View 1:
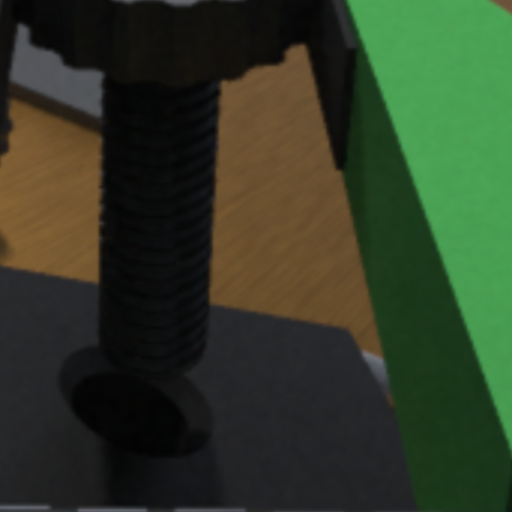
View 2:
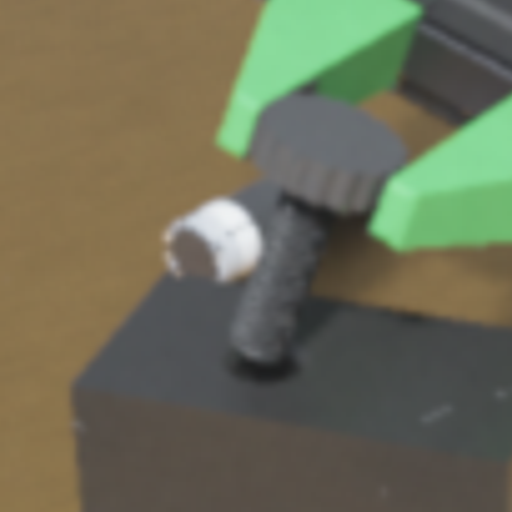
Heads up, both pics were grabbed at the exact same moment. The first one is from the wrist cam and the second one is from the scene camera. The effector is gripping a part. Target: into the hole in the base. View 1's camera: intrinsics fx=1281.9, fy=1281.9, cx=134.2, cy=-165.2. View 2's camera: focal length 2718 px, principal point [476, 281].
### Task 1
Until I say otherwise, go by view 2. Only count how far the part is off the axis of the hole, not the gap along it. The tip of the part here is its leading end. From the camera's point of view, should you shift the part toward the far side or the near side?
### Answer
The far side
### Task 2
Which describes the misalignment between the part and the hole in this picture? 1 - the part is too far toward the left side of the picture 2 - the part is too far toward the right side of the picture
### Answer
1
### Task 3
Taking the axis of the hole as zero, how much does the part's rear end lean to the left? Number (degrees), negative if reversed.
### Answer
-19
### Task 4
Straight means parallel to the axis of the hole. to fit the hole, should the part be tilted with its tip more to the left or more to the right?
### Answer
right
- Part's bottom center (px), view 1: [152, 341]
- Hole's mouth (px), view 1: [136, 398]
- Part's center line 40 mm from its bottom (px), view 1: [163, 9]
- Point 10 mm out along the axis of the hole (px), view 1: [166, 317]
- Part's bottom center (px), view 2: [258, 343]
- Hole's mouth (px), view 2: [266, 360]
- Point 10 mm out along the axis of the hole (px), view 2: [264, 316]
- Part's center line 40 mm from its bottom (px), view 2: [321, 171]
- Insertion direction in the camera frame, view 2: [0.00, 0.87, 0.50]
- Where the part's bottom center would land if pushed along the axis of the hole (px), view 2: [259, 366]
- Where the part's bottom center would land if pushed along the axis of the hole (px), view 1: [137, 382]
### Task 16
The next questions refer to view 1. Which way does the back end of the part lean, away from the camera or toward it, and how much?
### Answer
Toward the camera, 13 degrees.
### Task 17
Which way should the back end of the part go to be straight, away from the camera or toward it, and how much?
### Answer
Away from the camera, 13 degrees.
